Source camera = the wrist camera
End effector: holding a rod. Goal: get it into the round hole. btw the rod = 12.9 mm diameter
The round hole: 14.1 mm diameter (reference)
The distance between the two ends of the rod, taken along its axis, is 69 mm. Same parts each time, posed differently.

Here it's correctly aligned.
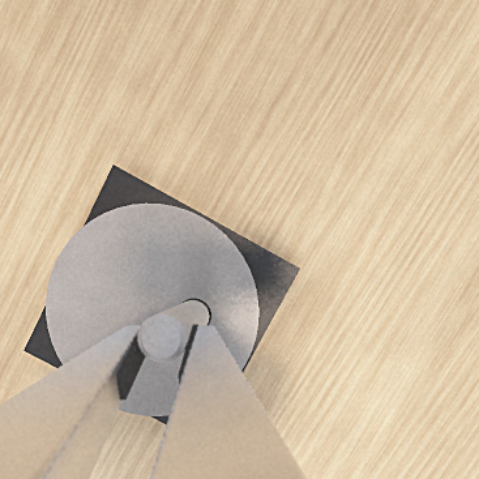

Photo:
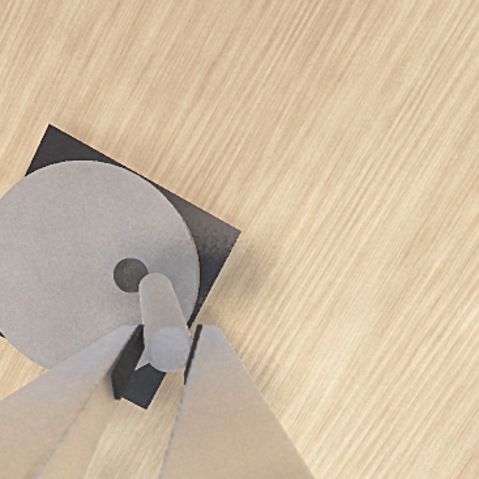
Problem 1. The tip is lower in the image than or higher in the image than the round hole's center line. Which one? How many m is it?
0.005 m lower
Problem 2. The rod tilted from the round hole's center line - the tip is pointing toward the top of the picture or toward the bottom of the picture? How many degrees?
12° up
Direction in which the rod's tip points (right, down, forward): [-0.24, -0.35, 0.91]

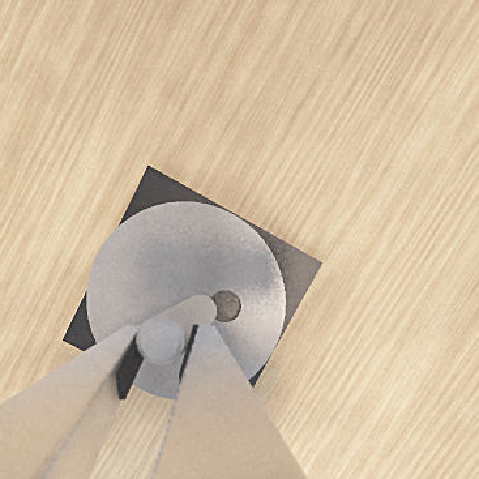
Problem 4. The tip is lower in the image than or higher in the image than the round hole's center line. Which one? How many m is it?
0.000 m
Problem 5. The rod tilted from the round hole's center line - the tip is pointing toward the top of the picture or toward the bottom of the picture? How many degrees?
2° up
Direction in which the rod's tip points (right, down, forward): [0.05, -0.19, 0.98]

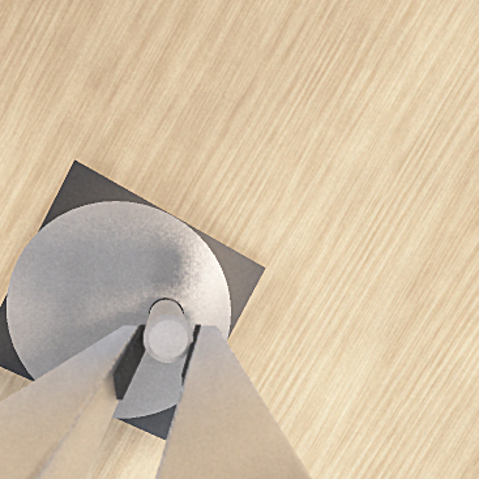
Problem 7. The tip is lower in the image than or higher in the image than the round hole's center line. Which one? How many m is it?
0.000 m
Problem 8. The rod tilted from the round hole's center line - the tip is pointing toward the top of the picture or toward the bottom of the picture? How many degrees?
0°
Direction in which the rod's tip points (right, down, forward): [-0.18, -0.15, 0.97]

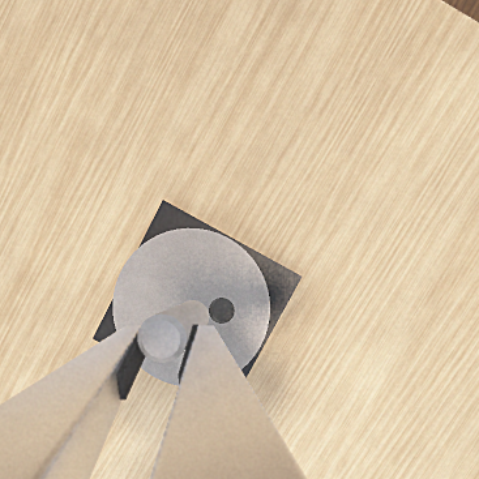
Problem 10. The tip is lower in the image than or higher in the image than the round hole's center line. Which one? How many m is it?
0.000 m
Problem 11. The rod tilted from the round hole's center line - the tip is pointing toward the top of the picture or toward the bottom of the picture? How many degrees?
3° up
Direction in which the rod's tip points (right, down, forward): [0.00, -0.15, 0.99]

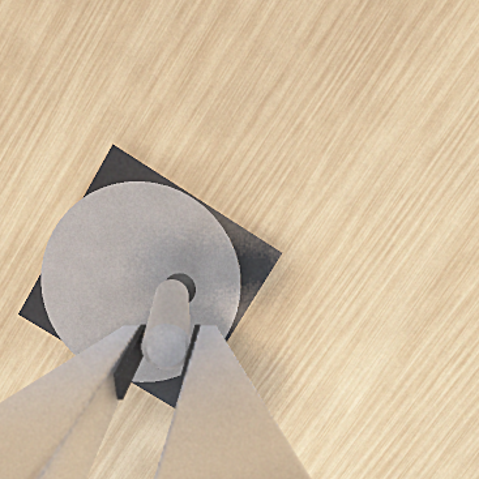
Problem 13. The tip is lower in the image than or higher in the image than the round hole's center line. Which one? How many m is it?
0.002 m lower
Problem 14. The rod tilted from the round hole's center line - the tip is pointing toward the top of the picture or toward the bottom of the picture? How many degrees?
9° up
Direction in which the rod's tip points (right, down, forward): [-0.14, -0.30, 0.94]

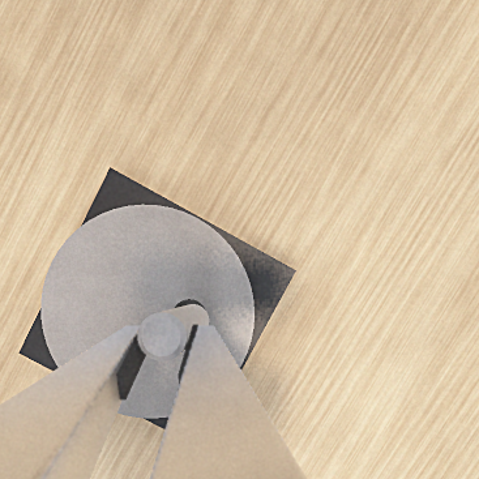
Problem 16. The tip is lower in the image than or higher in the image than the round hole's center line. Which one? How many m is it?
0.001 m lower
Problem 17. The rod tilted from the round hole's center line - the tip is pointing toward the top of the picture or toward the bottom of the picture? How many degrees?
0°
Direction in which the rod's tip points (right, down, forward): [0.00, -0.12, 0.99]

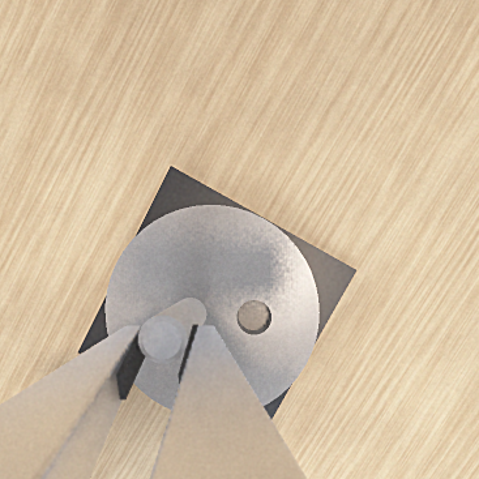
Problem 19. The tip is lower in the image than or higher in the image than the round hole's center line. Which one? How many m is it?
0.002 m higher
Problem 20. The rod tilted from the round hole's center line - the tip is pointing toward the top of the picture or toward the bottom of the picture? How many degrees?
1° up
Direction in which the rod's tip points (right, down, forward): [-0.02, -0.17, 0.99]
